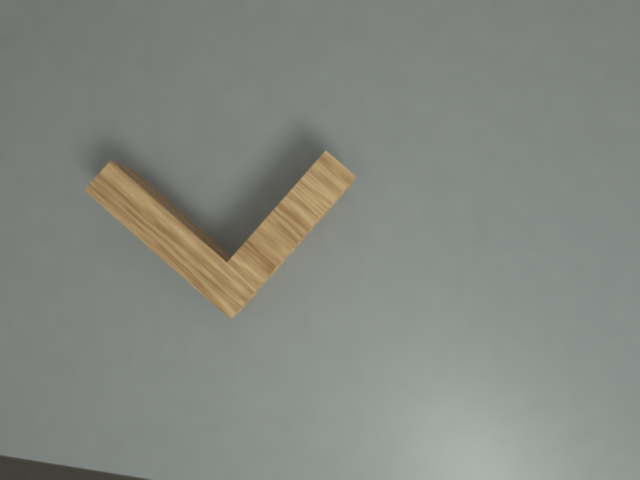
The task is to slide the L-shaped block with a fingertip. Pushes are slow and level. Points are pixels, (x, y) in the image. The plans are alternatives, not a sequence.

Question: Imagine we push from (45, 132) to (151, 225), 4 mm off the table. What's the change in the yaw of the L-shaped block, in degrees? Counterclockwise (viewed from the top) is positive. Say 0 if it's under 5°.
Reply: 11

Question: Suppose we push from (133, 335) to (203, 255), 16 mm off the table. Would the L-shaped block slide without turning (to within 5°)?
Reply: Yes

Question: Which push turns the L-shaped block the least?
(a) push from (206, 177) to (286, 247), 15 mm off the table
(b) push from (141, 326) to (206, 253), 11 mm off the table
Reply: (b)
